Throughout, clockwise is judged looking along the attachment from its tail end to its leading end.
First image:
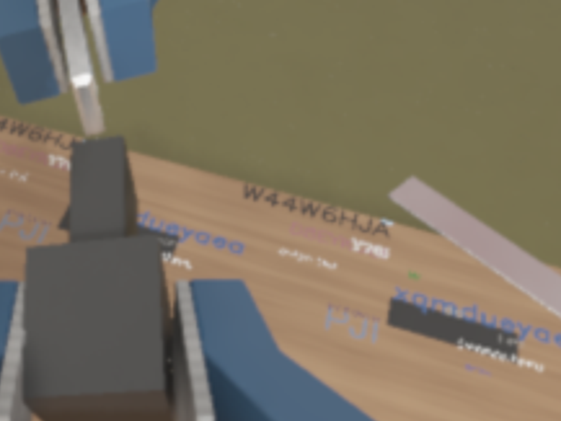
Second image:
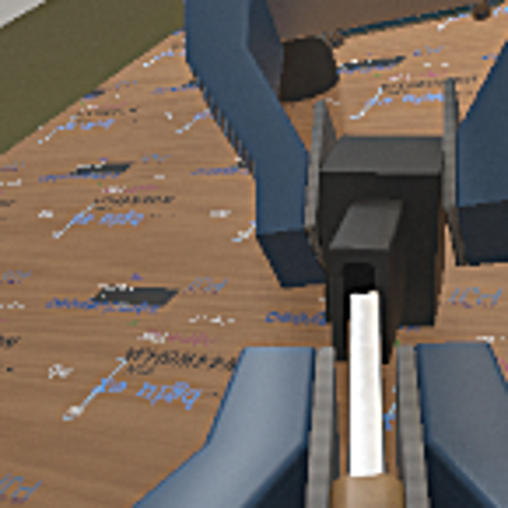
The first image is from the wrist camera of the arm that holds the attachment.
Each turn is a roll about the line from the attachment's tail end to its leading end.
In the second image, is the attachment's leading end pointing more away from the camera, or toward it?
Toward
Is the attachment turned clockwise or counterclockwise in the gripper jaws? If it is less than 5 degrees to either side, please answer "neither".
Counterclockwise
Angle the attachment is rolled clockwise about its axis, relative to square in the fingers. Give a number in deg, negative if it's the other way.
-10
